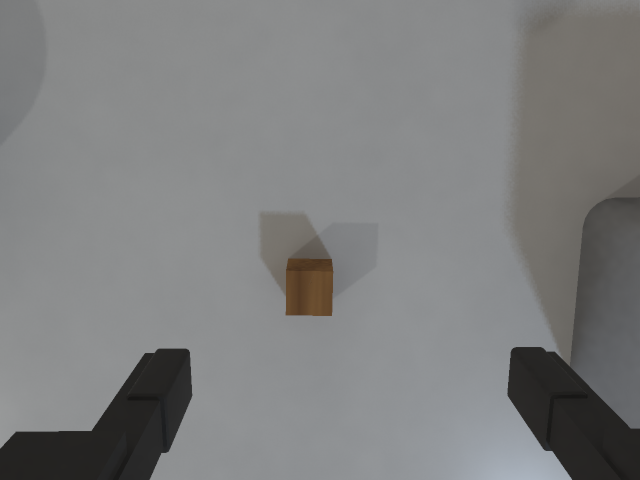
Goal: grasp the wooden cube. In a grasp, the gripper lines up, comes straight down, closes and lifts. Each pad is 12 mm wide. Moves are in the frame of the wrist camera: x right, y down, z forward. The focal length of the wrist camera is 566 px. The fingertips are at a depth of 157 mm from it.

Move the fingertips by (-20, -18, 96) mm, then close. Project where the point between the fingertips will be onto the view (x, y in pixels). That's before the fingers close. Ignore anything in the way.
(294, 282)

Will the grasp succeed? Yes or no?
No

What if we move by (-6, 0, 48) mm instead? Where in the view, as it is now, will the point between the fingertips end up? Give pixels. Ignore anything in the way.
(325, 341)

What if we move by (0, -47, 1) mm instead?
(350, 204)

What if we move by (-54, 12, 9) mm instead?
(163, 405)

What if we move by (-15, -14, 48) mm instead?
(301, 302)

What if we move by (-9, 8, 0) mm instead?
(318, 402)

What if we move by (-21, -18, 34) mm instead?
(281, 295)

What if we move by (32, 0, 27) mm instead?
(443, 353)

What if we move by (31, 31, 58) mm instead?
(425, 418)
